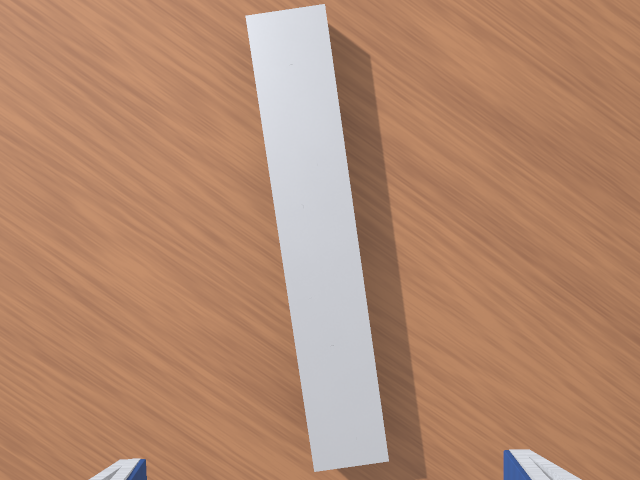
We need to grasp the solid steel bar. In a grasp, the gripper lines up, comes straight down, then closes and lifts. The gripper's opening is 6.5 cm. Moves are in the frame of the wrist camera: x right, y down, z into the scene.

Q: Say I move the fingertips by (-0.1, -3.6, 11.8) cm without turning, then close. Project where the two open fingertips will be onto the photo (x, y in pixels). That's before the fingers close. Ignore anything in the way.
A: (240, 259) and (399, 255)

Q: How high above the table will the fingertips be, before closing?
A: 0.7 cm

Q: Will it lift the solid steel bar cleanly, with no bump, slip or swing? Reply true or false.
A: true

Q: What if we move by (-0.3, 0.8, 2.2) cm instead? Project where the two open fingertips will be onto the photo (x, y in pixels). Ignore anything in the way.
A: (166, 471) and (456, 464)

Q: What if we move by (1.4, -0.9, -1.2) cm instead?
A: (212, 460) and (619, 450)

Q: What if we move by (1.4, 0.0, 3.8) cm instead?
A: (252, 412) and (507, 405)

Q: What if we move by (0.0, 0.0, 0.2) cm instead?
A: (150, 476) and (499, 468)
